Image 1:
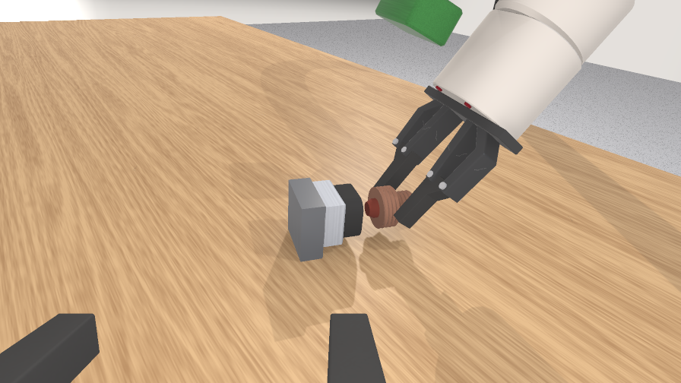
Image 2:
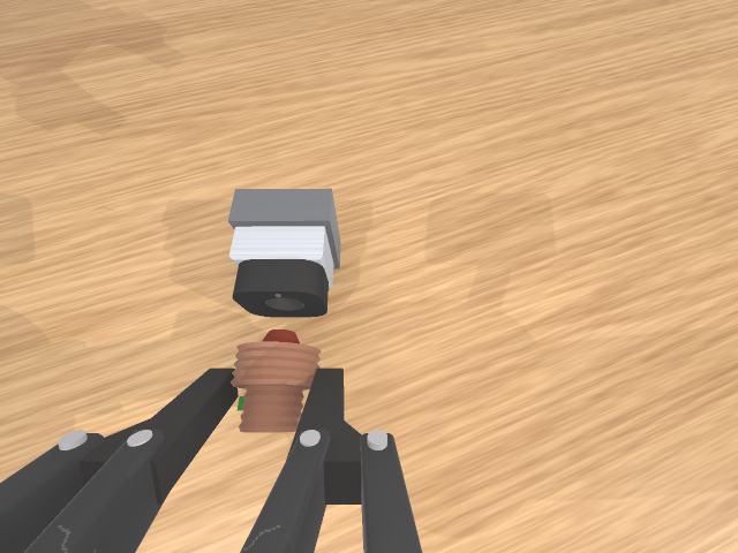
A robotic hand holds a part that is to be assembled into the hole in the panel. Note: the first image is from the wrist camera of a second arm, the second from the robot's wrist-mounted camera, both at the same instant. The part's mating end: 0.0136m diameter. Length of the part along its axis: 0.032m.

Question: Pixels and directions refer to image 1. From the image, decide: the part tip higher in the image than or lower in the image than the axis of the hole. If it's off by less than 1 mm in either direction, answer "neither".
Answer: lower

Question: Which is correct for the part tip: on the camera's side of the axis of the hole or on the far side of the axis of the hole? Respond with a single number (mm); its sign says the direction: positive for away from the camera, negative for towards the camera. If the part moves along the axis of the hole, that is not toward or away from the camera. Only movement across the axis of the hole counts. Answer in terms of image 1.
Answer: +1
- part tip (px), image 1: [367, 208]
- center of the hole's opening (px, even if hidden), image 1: [353, 206]
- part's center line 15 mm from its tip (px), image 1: [386, 206]
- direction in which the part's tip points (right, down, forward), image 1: [-0.95, 0.10, -0.30]
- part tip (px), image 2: [282, 332]
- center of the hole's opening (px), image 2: [285, 304]
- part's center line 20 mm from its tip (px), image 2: [275, 390]
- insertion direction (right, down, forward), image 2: [0.00, -0.91, 0.41]
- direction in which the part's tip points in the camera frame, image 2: [0.00, -0.91, 0.42]
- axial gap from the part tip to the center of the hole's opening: 10 mm
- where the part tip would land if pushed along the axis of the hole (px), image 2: [285, 307]
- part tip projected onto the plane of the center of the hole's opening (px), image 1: [353, 210]

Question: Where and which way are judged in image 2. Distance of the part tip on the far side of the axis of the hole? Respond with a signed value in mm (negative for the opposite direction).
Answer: +3

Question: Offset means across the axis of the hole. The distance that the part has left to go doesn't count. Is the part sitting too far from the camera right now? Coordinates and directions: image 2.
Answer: Yes
